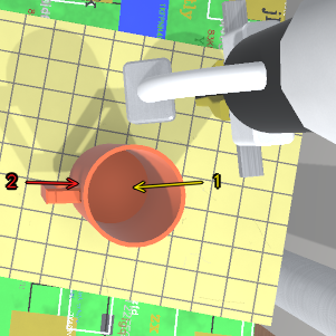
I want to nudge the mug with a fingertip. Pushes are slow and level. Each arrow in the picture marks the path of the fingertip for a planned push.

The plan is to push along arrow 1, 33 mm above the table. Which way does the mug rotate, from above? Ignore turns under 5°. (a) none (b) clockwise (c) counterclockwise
a
